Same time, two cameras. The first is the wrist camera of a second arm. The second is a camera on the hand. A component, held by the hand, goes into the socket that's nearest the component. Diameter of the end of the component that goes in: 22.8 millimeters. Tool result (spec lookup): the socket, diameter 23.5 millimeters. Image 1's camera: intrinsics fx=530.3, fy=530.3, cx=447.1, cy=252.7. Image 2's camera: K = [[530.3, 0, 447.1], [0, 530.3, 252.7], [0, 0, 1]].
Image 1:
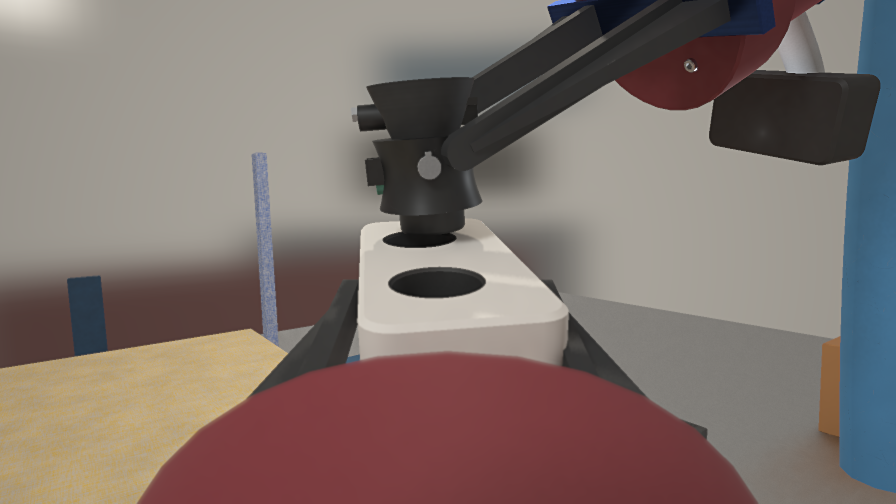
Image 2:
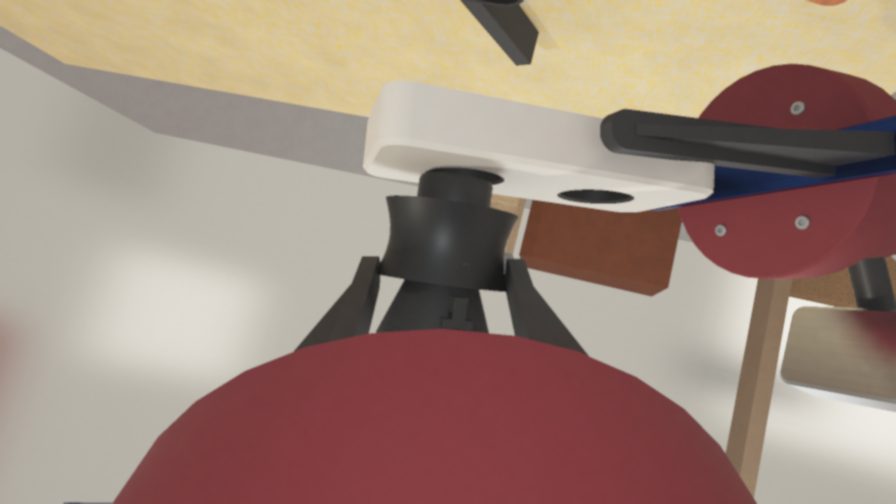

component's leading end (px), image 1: (433, 228)
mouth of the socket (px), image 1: (419, 238)
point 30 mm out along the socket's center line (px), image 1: (416, 149)
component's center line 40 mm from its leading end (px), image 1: (422, 111)
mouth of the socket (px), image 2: (464, 177)
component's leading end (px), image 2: (456, 179)
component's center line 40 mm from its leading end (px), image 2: (438, 309)
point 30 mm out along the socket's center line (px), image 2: (455, 271)
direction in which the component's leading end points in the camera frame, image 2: [0.14, -0.99, 0.02]
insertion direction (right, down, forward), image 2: [0.09, -0.99, 0.07]
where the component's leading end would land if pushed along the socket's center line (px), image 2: (457, 172)
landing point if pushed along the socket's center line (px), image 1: (433, 235)
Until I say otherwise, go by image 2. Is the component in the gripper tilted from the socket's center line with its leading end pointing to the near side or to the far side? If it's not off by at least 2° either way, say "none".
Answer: near side
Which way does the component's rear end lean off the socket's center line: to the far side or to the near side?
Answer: far side
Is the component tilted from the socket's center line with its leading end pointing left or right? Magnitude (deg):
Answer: right, 3°
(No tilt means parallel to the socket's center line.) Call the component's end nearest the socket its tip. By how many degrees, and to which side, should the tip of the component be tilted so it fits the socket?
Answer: 3° to the left
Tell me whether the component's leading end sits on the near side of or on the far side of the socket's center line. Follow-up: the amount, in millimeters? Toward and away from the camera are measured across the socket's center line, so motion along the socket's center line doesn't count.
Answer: near side, 6.1 mm
